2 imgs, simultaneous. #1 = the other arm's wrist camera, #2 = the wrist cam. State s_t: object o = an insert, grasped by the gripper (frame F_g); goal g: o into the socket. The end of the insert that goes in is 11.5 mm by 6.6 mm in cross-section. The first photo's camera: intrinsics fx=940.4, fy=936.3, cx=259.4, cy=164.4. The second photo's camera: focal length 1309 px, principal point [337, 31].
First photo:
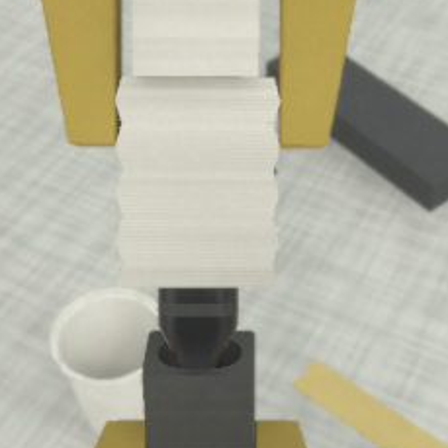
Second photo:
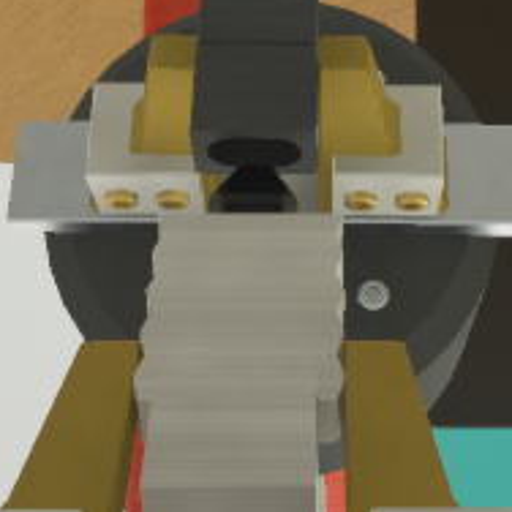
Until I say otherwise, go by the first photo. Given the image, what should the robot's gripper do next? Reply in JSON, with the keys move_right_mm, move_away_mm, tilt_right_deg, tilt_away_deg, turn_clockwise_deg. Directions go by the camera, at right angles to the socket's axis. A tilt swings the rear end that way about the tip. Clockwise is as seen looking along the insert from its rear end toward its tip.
{"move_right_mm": 0.4, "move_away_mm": 4.3, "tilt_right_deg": -2, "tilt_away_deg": -21, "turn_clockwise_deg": 0}
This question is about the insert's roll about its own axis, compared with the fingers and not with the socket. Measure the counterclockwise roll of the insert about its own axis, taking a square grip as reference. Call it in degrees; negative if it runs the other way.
0
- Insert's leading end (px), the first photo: [197, 366]
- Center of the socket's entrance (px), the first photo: [200, 352]
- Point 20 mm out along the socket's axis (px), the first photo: [196, 233]
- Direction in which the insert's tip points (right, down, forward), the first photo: [-0.01, 1.00, 0.05]
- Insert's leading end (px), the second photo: [255, 173]
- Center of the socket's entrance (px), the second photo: [254, 152]
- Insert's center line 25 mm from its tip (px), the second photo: [246, 311]
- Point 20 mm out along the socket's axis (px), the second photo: [248, 296]
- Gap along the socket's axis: 0.7 mm
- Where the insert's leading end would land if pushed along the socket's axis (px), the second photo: [255, 168]
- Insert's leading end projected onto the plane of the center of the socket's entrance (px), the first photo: [198, 370]
